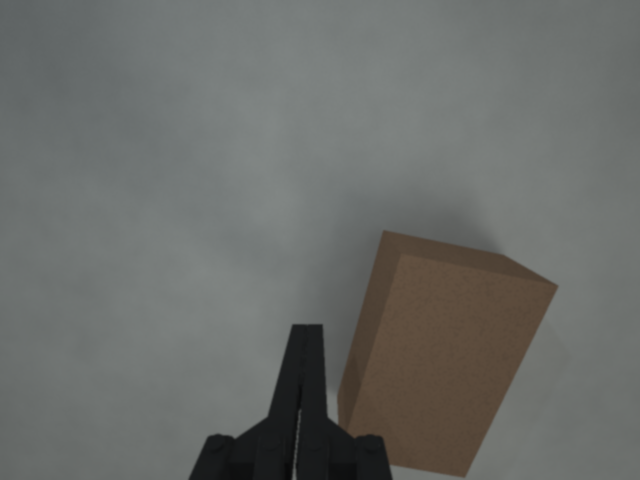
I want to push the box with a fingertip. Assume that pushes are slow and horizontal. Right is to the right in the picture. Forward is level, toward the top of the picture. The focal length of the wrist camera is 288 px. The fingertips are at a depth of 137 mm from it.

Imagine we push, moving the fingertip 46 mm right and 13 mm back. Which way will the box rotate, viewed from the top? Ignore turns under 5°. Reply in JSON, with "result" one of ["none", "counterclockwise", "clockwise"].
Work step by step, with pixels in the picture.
The push goes from [307, 334] to [402, 358].
In the picture, it goes mostly right.
The center of mass is at [423, 353]. Projected to the push's height, it's at [431, 368].
The push's line passes through the center of mass.
Pushing right, through the center of mass, slides it with almost no turn.
Answer: {"result": "none"}

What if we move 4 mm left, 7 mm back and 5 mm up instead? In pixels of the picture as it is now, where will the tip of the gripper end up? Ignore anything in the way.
[299, 353]

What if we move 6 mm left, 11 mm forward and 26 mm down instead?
[299, 289]

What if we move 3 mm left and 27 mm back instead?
[301, 380]

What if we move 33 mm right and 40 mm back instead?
[373, 403]

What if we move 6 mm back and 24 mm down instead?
[310, 317]

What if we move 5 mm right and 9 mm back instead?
[317, 350]
